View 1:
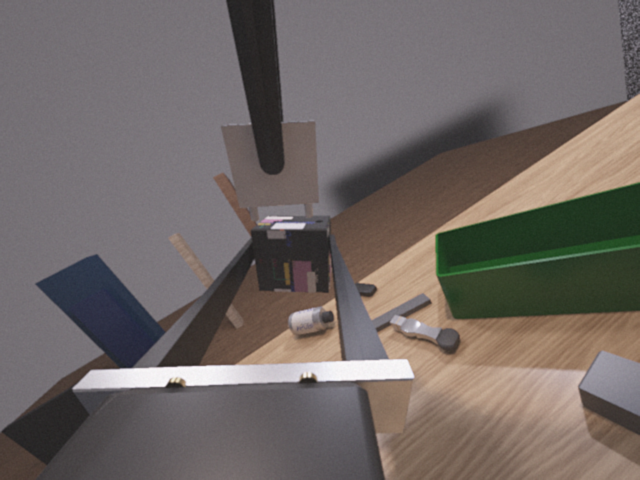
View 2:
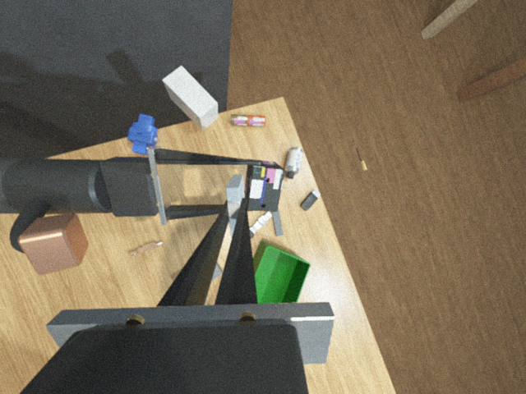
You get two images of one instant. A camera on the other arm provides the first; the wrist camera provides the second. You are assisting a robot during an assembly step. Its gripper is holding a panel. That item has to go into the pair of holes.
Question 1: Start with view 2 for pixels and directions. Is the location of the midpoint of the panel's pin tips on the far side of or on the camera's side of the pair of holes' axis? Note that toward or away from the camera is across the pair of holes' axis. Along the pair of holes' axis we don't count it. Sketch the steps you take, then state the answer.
View 2: leading end at (240,192), pair of holes at (265,193)
View 1: leading end at (282,218), pair of holes at (297,221)
Let g be the gap along the axis, d the offset away from view 2's camera, and s the offset to the right in view 2
s ≈ -25.9 mm
In view 2 it looks -13.9 mm out along the axis: 0.41 g + 0.9 d + 0.14 s = -13.9
In view 1 it looks 2.6 mm out along the axis: 0.97 g + 0.06 d + 0.25 s = 2.6
Solving: g = 10.4 mm, d = -16.1 mm
=> camera's side
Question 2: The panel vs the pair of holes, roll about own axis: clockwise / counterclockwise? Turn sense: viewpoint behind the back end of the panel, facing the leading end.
counterclockwise
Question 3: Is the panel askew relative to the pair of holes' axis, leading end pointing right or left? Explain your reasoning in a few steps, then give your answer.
Leading end at (240,192)
50 mm back along its center line: (234,213)
If it were straight, that would be at (244,213)
The difference has a component of 9.1 px left
At about 1.21 px/mm, that's 9.1 / 1.21 = 7.5 mm
Its back end leans asin(7.5 / 50) = 9° that way, so its leading end points right
=> right
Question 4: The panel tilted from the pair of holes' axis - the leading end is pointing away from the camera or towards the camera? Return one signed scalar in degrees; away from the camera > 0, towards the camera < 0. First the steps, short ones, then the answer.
Leading end at (240,192)
50 mm back along its center line: (234,213)
If it were straight, that would be at (244,213)
The difference has a component of 3.6 px towards the camera
At about 1.08 px/mm, that's 3.6 / 1.08 = 3.3 mm
Its back end leans asin(3.3 / 50) = 4° that way, so its leading end points away from the camera
=> 4
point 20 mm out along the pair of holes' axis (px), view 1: (295,194)
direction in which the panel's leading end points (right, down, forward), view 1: [0.04, 0.87, 0.49]
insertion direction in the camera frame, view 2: [-0.18, -0.37, 0.91]
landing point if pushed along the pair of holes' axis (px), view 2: (239,189)
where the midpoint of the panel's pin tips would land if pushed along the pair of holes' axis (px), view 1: (284,234)
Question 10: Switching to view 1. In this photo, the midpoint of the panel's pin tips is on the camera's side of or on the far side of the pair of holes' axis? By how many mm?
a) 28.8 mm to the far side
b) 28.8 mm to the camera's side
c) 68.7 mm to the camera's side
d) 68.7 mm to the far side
b
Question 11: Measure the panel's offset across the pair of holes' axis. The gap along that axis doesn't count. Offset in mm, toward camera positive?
28.8 mm
